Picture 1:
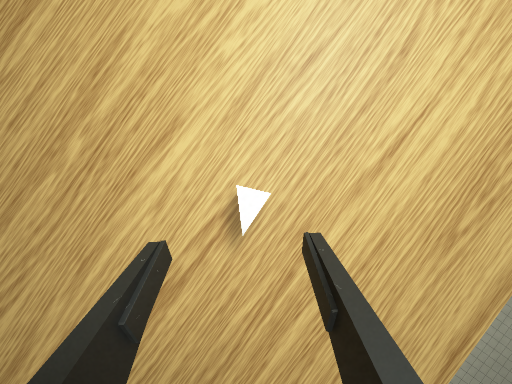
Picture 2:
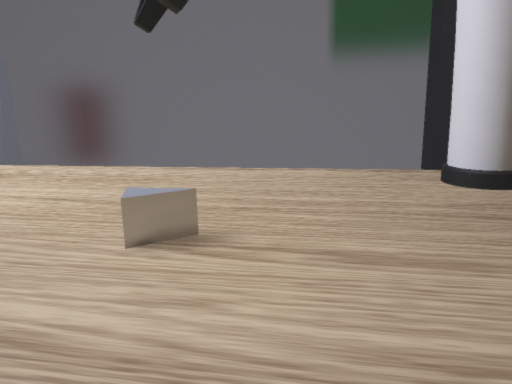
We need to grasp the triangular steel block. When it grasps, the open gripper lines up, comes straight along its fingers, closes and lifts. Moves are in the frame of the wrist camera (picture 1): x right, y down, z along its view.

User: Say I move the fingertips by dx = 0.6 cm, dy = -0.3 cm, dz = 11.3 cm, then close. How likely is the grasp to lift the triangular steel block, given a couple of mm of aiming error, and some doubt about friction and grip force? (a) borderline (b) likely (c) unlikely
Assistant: c

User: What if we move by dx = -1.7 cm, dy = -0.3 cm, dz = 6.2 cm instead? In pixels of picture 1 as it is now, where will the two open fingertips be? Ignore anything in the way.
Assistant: (181, 223) and (262, 218)
